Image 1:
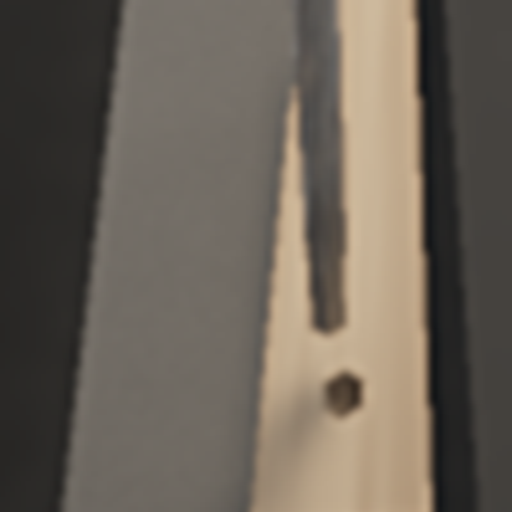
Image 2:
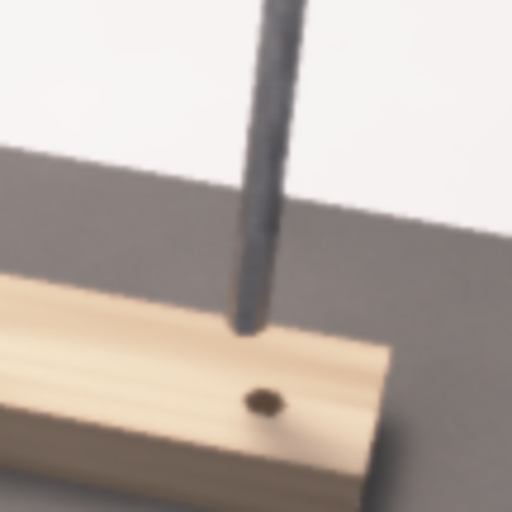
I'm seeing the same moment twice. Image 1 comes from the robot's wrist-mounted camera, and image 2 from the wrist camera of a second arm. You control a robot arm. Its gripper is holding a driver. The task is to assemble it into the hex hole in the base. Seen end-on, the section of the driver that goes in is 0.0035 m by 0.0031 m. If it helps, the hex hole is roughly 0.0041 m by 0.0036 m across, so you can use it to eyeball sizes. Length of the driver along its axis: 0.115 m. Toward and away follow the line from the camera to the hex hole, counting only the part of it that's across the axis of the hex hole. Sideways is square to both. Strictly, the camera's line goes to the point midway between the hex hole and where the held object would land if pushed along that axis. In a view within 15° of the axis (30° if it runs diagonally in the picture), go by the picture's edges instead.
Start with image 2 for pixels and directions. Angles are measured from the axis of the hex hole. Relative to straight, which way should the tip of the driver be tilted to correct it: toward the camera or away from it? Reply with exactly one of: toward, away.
away
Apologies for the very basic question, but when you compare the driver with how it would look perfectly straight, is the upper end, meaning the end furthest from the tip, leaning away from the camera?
Yes
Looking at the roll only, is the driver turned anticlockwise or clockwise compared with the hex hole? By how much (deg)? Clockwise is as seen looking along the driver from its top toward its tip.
Can't tell exactly from this view: somewhere between 9° clockwise and 20° anticlockwise. A closer look or another angle would help.
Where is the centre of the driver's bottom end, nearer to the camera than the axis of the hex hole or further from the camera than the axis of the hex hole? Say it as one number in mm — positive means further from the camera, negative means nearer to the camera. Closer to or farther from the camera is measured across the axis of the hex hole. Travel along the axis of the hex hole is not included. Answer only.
0.0
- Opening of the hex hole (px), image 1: [343, 394]
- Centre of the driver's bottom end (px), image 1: [328, 317]
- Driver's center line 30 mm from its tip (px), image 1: [319, 98]
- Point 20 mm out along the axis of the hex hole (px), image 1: [304, 269]
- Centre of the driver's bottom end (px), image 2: [245, 328]
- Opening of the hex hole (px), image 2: [264, 402]
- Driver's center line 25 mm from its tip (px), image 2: [278, 57]
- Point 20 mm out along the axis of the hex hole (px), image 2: [290, 214]
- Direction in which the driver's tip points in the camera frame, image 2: [-0.05, 0.86, 0.51]
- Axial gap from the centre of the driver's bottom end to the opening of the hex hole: 7.7 mm
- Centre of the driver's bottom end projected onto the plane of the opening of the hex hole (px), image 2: [236, 398]
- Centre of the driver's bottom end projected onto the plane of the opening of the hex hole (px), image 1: [342, 363]
